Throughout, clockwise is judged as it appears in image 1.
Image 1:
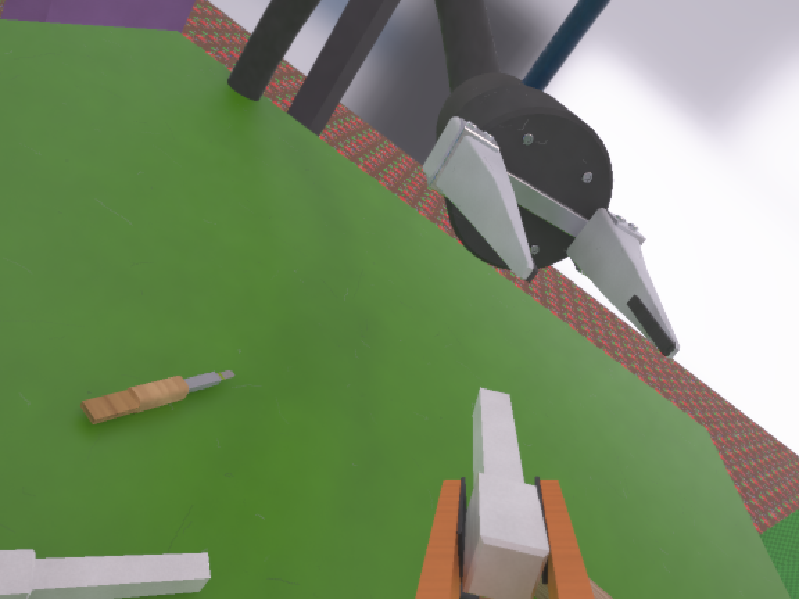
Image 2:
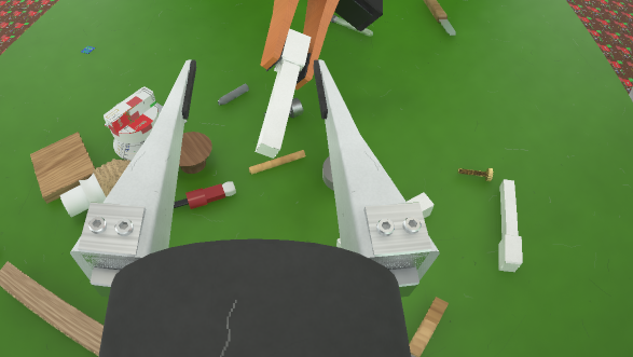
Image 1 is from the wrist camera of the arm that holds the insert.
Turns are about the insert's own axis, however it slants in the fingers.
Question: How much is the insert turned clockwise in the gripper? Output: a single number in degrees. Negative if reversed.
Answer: 17
